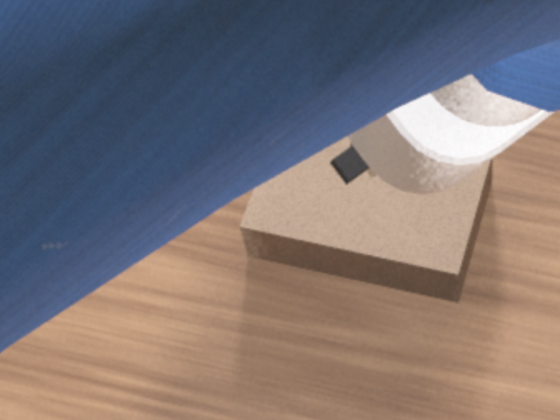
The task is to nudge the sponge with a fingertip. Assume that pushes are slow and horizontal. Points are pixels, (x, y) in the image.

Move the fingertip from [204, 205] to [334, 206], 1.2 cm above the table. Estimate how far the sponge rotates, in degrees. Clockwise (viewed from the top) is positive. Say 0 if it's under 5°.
0
